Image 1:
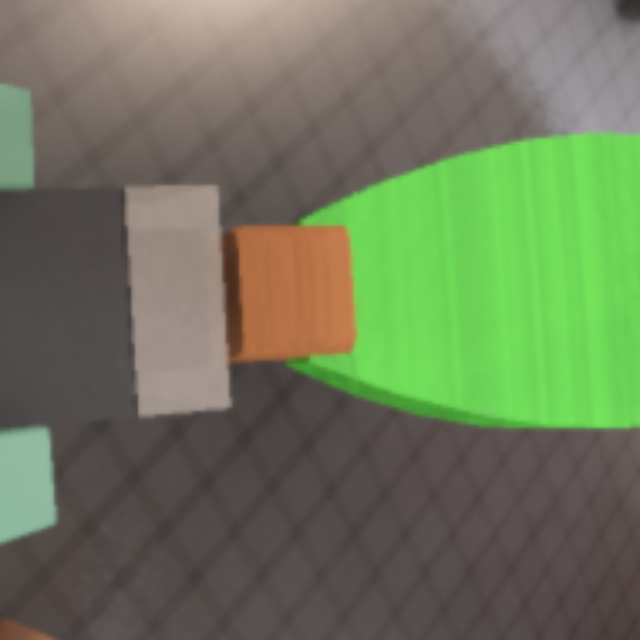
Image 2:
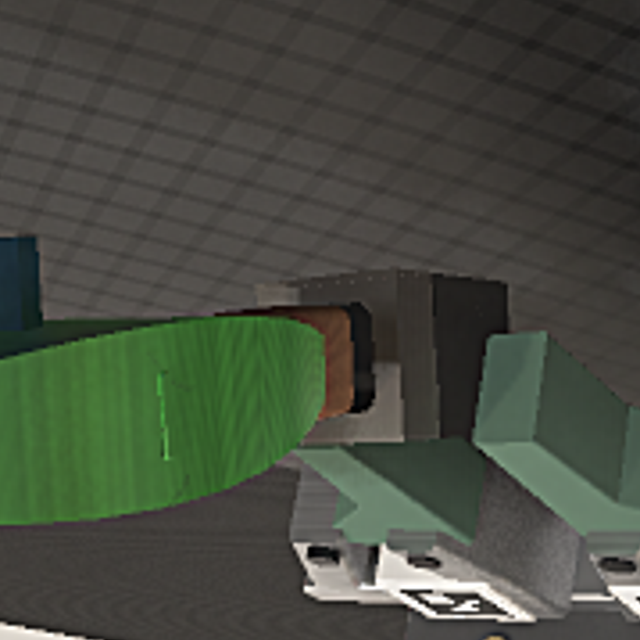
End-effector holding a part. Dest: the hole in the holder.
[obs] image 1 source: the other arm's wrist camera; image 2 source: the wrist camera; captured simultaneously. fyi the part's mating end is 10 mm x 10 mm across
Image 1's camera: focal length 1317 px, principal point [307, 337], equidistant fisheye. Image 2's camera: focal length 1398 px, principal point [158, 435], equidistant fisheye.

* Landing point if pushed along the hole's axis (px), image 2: [327, 359]
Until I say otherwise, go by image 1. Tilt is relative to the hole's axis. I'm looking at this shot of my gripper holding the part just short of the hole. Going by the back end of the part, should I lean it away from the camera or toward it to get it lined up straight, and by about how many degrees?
Away from the camera, 6°
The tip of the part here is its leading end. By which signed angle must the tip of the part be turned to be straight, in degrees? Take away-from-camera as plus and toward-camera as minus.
-6°
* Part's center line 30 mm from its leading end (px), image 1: [554, 286]
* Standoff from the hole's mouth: 3.3 mm
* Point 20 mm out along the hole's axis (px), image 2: [195, 358]
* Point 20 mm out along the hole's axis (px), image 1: [406, 285]
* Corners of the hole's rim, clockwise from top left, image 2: [280, 309], [370, 300], [376, 412], [285, 416]
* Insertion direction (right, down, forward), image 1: [-0.89, 0.07, -0.46]
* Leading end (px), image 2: [308, 359]
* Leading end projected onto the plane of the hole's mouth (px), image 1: [182, 299]
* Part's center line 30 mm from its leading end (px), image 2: [97, 398]
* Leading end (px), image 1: [221, 296]
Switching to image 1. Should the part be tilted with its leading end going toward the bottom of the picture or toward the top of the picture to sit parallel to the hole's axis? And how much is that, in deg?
Down, 1°
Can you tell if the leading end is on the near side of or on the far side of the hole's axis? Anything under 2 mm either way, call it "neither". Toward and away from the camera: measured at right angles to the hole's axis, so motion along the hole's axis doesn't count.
neither
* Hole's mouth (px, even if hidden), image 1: [182, 298]
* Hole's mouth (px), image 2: [327, 359]
